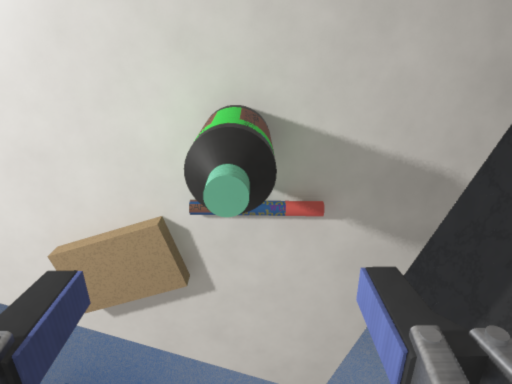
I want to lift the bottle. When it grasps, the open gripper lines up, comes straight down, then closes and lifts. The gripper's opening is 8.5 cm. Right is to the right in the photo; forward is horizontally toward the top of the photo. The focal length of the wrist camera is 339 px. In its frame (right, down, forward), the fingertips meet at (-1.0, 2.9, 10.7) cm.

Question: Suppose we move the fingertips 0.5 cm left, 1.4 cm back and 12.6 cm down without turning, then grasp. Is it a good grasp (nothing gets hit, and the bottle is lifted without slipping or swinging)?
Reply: Yes.

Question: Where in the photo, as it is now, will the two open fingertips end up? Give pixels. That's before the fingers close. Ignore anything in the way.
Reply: (168, 182) and (294, 181)

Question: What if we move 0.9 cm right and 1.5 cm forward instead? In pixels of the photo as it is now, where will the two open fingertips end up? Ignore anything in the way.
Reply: (108, 245) and (394, 242)

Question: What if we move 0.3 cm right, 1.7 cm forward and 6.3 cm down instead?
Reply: (147, 169) and (329, 167)

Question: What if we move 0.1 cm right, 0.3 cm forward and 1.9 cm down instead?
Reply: (112, 245) and (346, 242)

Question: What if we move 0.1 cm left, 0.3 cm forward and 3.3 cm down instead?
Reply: (120, 227) and (332, 225)

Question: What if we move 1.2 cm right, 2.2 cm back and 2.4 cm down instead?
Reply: (153, 292) and (363, 290)

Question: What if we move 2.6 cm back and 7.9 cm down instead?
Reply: (159, 232) and (312, 230)

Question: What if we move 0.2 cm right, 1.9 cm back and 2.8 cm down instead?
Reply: (130, 280) and (336, 278)
